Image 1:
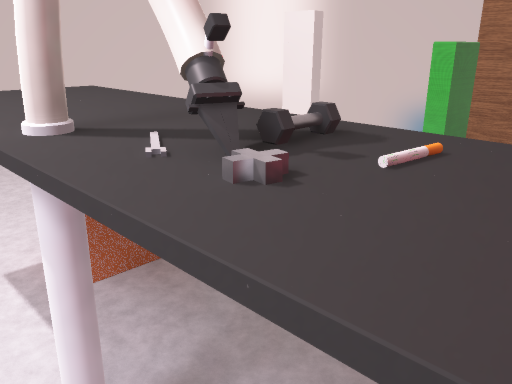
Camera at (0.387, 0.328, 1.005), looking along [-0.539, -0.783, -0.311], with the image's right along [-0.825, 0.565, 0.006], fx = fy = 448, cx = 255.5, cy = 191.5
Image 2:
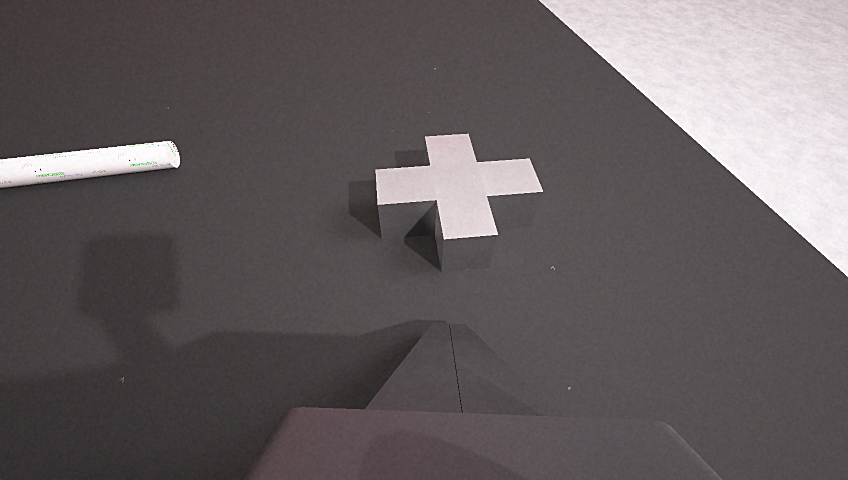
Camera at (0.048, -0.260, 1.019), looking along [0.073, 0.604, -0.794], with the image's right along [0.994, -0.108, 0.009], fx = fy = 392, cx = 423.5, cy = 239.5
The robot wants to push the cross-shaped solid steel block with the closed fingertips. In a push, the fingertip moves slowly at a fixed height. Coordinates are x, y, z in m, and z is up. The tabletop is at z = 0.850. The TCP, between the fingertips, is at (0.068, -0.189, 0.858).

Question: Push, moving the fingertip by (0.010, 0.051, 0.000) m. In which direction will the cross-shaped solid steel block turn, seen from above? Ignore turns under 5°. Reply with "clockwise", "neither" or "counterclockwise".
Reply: neither
